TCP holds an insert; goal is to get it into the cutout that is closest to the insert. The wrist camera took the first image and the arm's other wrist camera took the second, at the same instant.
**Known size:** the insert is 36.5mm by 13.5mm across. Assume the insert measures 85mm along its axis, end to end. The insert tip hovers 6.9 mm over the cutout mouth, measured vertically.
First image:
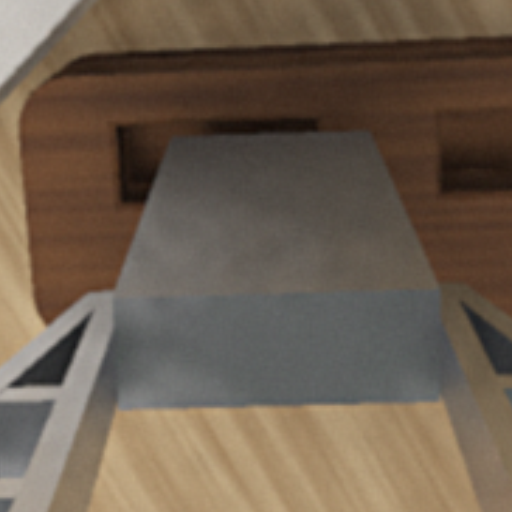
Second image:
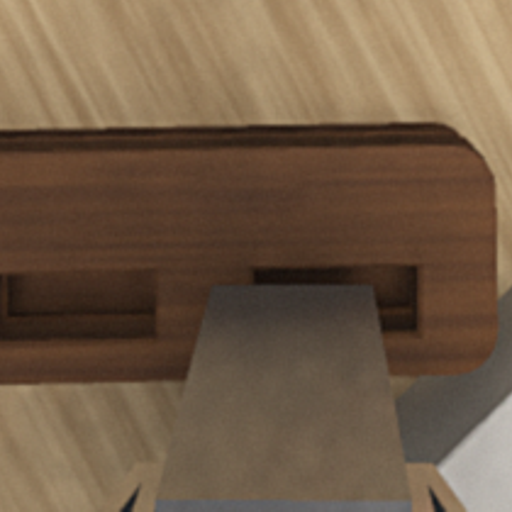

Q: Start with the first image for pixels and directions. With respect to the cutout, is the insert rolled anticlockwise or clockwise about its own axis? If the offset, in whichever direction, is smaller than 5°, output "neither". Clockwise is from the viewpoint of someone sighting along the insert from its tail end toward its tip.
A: neither
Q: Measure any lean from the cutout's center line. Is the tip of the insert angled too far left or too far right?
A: Too far left
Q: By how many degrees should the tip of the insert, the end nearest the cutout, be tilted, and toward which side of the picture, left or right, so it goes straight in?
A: 2° to the right
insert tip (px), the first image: x=271, y=169
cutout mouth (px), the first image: x=217, y=162
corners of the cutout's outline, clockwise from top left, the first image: x=114, y=126, x=317, y=118, x=320, y=199, x=119, y=206
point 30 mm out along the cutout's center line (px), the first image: x=205, y=206
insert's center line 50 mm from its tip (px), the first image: x=274, y=254
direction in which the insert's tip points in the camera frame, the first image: [0.02, -0.19, 0.98]
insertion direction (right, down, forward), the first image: [0.05, -0.20, 0.98]
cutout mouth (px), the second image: x=336, y=302
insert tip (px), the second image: x=292, y=315
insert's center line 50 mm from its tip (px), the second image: x=288, y=425
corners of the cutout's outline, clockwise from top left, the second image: x=253, y=270, x=418, y=267, x=419, y=334, x=254, y=337
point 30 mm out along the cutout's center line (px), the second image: x=344, y=356
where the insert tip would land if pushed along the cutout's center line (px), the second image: x=291, y=303
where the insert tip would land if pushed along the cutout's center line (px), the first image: x=272, y=160
